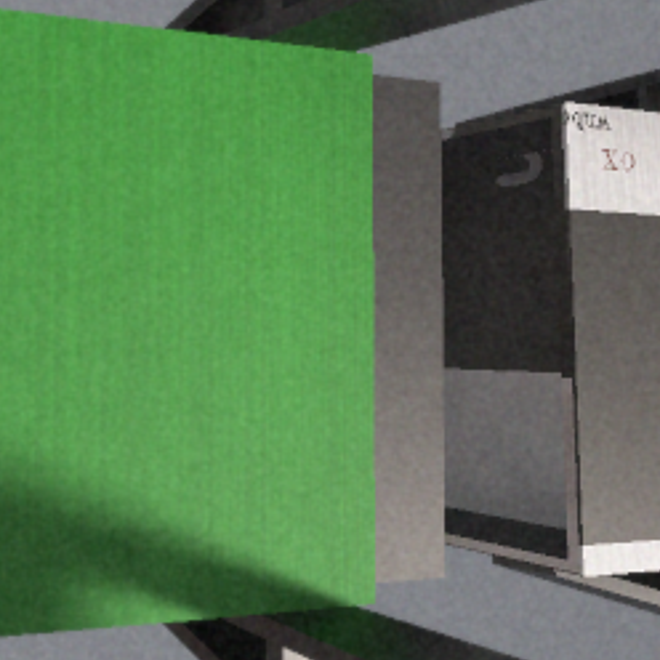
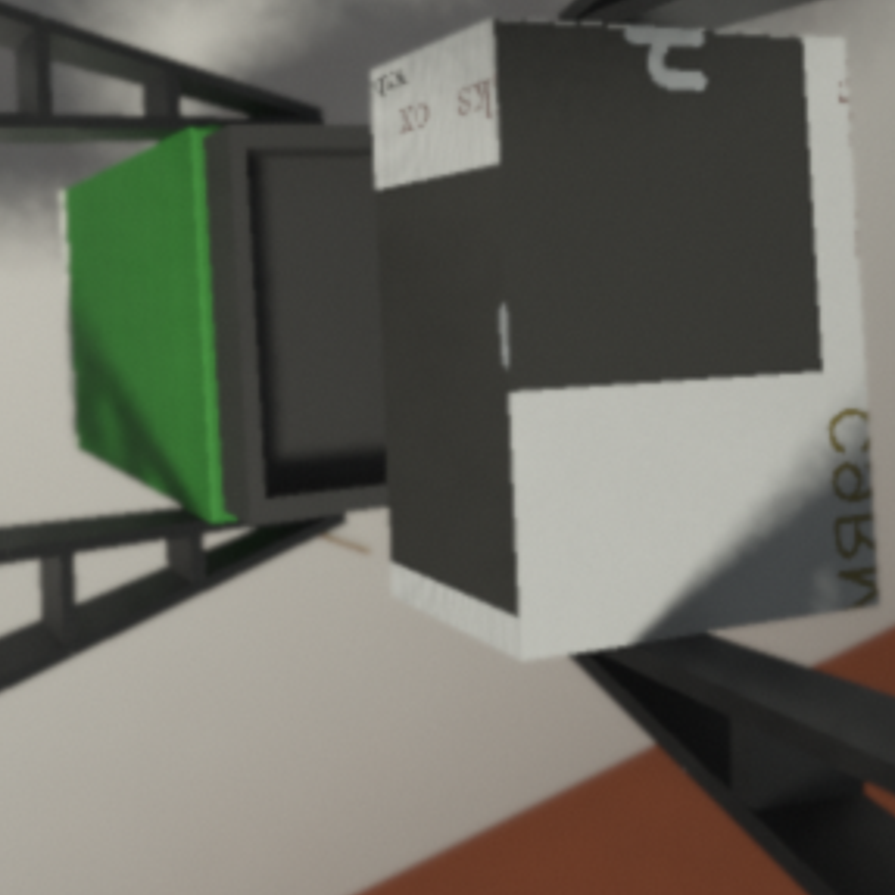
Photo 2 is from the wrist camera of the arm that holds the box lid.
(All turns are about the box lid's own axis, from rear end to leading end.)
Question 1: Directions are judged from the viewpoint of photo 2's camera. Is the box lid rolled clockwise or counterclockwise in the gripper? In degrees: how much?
counterclockwise, 3°

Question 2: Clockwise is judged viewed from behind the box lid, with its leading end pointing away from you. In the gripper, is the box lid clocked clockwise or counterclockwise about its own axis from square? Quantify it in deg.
counterclockwise, 3°

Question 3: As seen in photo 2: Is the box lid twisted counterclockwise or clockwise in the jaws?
counterclockwise
